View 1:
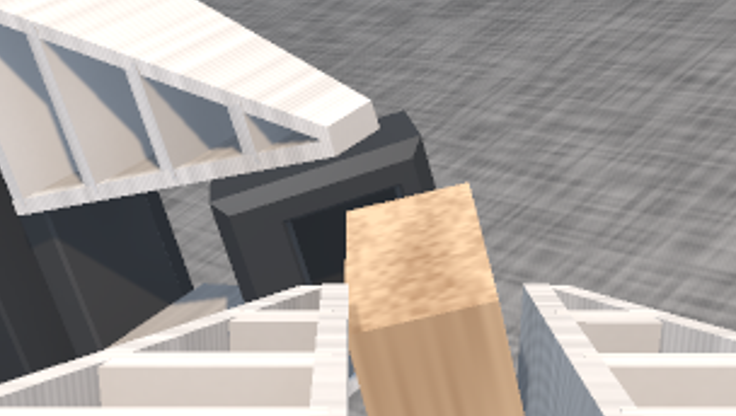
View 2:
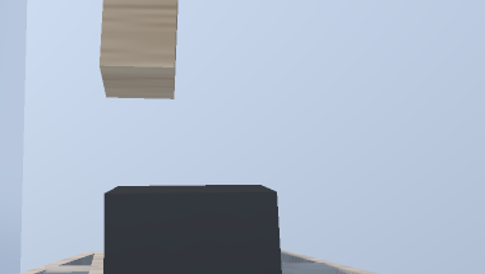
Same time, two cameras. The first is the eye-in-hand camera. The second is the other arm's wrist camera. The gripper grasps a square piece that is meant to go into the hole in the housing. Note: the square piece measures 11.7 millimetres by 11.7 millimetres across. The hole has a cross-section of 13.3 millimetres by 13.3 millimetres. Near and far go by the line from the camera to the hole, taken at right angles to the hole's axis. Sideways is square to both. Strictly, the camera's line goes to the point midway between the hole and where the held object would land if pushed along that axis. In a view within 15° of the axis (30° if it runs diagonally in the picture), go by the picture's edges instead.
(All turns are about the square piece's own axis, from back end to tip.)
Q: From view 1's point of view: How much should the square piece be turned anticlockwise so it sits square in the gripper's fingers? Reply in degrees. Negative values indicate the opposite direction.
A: -14

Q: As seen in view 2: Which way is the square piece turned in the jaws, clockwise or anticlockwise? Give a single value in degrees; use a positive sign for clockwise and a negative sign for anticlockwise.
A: 14

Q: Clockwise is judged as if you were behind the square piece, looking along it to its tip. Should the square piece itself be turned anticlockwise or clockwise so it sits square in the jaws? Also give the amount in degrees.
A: Clockwise, 14°

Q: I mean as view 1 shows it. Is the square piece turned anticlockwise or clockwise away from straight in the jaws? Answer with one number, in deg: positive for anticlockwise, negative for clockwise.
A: 14
